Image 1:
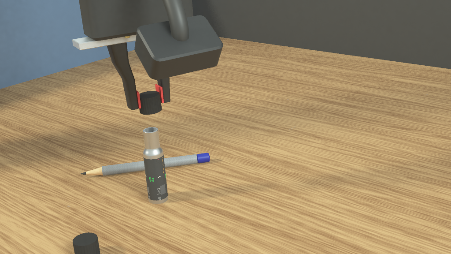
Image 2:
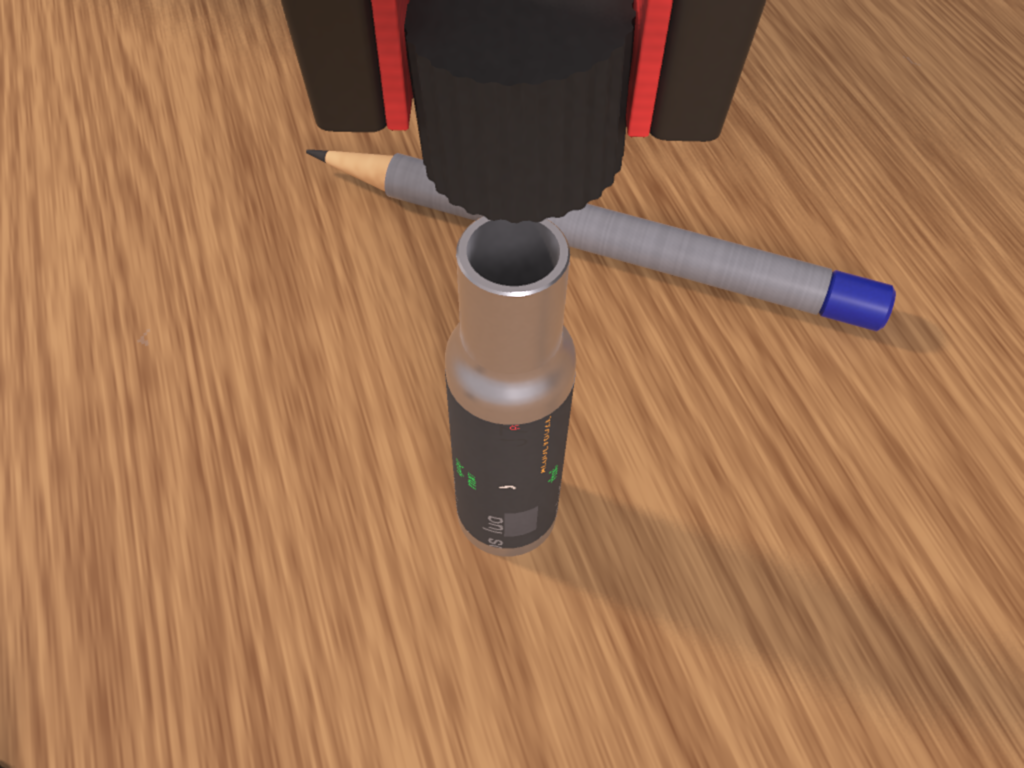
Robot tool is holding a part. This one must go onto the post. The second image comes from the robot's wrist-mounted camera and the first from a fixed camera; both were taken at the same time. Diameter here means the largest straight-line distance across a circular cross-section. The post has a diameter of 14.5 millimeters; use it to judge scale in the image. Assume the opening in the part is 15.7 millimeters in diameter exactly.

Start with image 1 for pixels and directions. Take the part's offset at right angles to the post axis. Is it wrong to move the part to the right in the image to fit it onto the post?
Yes
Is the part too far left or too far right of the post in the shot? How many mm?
Right, 2.4 mm
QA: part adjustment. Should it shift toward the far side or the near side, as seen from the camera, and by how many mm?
Far side, 4.4 mm
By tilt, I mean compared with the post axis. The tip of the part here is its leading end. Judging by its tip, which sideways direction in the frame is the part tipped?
Right
